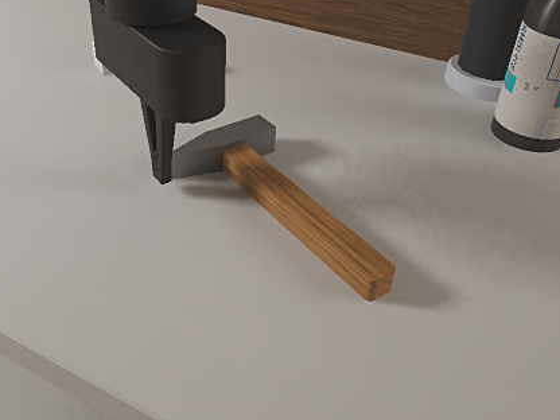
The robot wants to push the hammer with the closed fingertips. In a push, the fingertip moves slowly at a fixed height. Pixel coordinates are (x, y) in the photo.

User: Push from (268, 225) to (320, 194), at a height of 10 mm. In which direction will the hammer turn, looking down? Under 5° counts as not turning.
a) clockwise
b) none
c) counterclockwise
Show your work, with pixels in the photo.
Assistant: In the photo, it goes mostly right.
The center of mass is at (235, 152).
The push's line passes below the center of mass.
Pushing right, below the center of mass, turns it counterclockwise.
Answer: c
